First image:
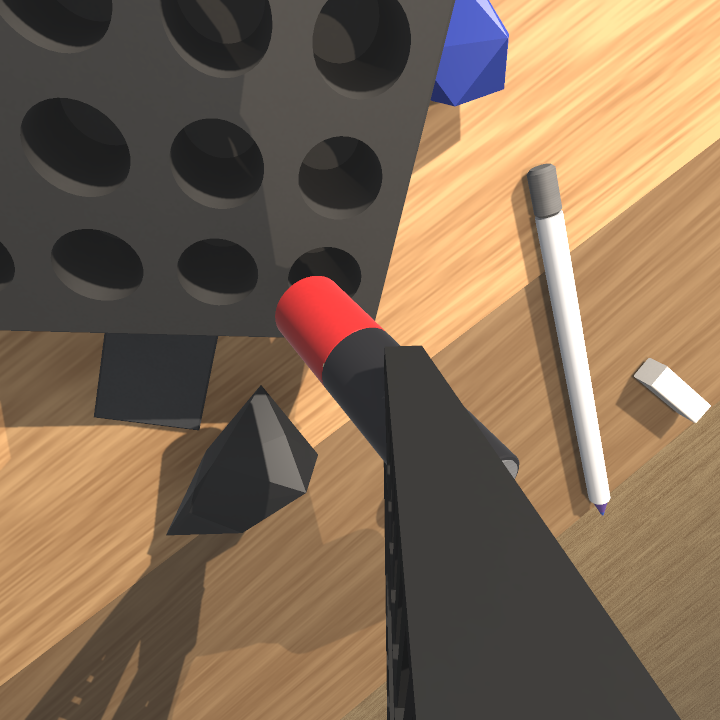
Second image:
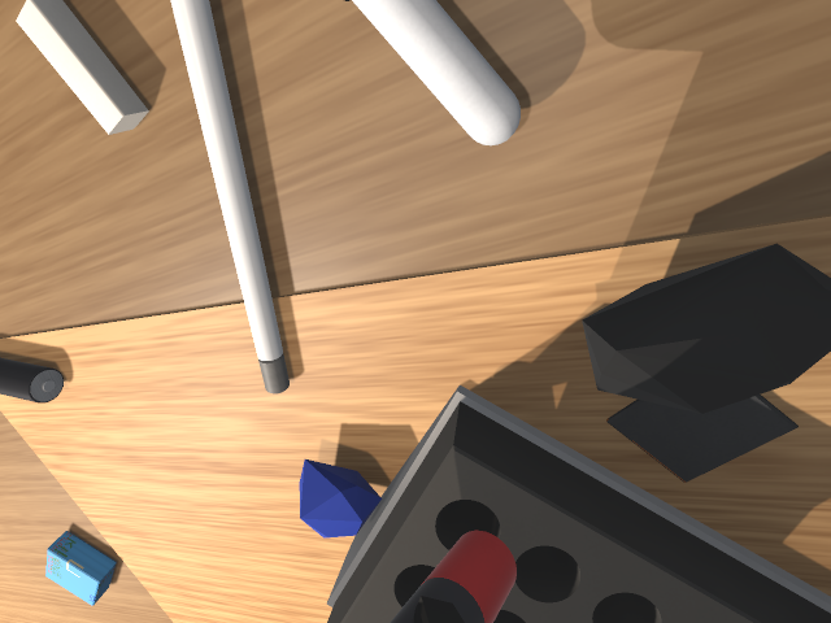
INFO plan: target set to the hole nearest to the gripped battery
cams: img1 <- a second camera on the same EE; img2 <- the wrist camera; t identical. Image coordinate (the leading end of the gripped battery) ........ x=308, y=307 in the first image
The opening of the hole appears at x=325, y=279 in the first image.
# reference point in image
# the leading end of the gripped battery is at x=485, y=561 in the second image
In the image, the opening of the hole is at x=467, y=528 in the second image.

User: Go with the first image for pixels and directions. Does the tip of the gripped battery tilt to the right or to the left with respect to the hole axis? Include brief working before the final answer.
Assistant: Tip at x=308, y=307
20 mm back along its center line: x=362, y=366
If it were straight, that would be at x=320, y=379
The difference has a component of 43.3 px to the right
At about 5.94 px/mm, that's 43.3 / 5.94 = 7.3 mm
Its rear end leans asin(7.3 / 20) = 21° that way, so its tip points to the left
=> left

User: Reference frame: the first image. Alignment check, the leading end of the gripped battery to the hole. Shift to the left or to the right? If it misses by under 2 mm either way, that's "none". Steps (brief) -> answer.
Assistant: Tip at x=308, y=307, hole at x=325, y=279
Gap along the axis ≈ 8.9 mm
Pushed straight in, it lands at x=303, y=282
Its miss has a component of 21.6 px to the left
Scale that way ≈ 4.81 px/mm
Offset = 21.6 / 4.81 = 4.5 mm
=> right
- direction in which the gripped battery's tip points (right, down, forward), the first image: [-0.54, -0.57, 0.62]
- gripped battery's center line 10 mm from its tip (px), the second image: x=467, y=588
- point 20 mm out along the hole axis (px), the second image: x=463, y=593
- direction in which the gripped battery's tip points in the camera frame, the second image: [0.48, -0.08, 0.87]
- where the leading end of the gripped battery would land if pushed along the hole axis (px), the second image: x=485, y=535

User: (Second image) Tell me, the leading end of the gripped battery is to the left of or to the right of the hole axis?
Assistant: right

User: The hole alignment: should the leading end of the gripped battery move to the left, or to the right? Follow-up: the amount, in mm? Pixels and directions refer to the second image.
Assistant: left, 4.3 mm

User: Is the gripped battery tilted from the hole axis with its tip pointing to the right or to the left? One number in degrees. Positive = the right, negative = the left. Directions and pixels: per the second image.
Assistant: 21

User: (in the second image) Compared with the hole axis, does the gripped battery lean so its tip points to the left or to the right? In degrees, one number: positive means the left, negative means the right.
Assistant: -21
